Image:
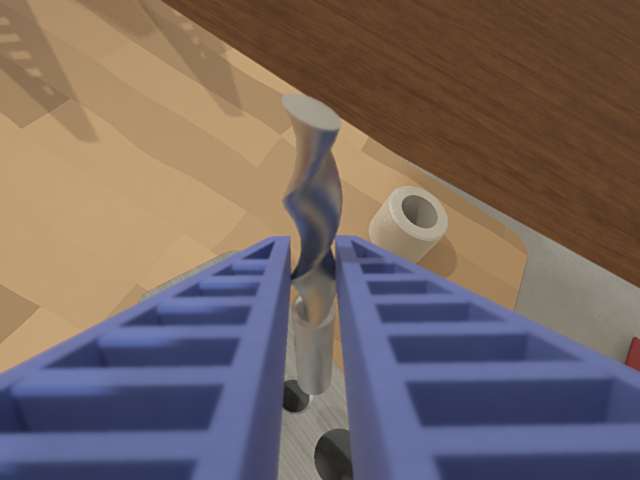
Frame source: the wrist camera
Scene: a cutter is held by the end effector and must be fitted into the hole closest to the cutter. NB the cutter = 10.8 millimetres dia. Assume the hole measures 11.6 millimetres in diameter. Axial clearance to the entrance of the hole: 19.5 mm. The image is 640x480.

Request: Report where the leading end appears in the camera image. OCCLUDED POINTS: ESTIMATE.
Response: x=314, y=379
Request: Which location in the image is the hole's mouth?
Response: x=294, y=395
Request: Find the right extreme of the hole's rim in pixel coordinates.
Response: x=310, y=396
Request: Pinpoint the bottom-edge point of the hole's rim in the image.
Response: x=294, y=411
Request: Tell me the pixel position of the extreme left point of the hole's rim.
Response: x=278, y=393
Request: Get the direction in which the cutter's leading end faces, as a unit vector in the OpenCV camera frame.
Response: [0.00, 0.57, 0.82]
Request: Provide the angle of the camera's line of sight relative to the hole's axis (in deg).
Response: 25
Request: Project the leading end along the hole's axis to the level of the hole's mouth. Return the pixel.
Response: x=295, y=398
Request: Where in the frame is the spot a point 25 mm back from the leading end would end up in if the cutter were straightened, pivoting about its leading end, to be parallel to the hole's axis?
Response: x=344, y=350
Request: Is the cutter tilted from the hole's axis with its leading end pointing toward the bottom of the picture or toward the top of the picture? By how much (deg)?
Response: 0°
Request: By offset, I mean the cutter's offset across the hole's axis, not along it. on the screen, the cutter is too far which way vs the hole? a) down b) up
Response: a
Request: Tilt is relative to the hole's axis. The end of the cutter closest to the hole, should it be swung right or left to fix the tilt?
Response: It should be swung left.
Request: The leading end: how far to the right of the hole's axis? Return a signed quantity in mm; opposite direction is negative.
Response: 0
